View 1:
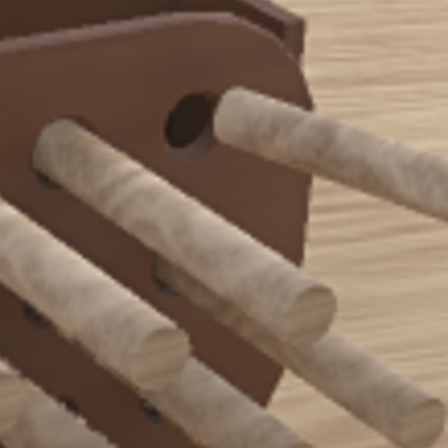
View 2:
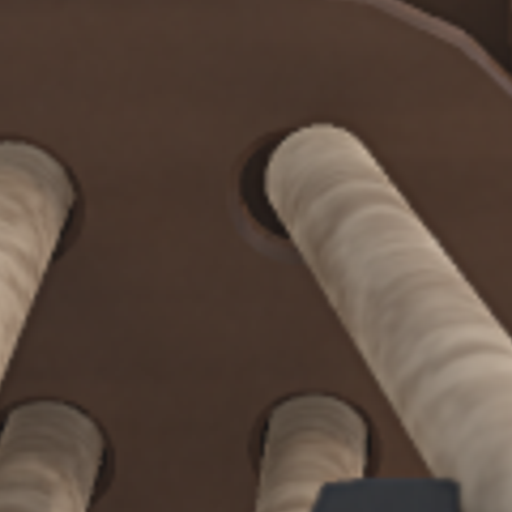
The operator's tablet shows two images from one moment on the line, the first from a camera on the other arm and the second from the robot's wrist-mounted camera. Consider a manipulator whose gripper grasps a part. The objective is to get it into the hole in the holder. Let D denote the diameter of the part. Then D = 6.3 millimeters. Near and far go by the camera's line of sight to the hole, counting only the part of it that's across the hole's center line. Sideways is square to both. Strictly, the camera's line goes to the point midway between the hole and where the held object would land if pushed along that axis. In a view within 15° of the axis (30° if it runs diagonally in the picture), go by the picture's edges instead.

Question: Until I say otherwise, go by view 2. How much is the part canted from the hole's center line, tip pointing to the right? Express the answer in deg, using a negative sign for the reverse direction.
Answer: -14
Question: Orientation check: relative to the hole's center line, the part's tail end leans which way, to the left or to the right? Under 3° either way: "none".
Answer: right
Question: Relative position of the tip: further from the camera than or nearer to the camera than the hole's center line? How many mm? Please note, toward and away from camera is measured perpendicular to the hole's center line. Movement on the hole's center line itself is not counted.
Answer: nearer, 2.9 mm
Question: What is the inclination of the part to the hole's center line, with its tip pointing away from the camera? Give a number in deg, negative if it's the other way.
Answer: 5
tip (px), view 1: (231, 115)
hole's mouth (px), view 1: (194, 125)
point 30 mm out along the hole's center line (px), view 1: (366, 230)
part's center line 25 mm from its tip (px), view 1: (418, 180)
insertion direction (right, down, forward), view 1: [-0.66, -0.37, 0.66]
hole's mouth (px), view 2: (297, 197)
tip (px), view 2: (320, 179)
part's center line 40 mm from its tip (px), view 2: (505, 453)
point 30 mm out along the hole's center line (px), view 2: (262, 411)
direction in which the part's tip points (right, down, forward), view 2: [-0.30, -0.47, 0.83]
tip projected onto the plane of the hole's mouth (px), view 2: (323, 155)
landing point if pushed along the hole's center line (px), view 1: (209, 101)
